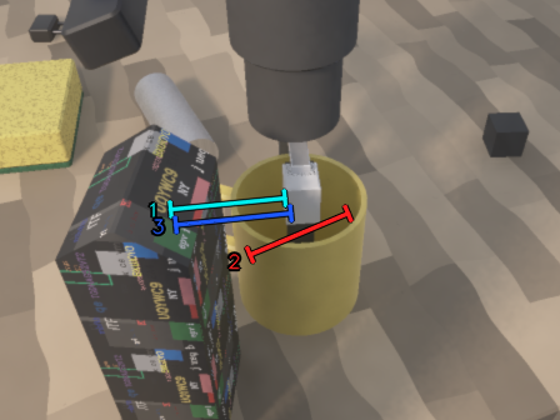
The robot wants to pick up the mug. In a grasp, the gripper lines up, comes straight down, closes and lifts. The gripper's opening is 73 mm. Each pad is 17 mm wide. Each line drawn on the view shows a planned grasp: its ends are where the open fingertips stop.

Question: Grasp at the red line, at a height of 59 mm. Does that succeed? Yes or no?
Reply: No
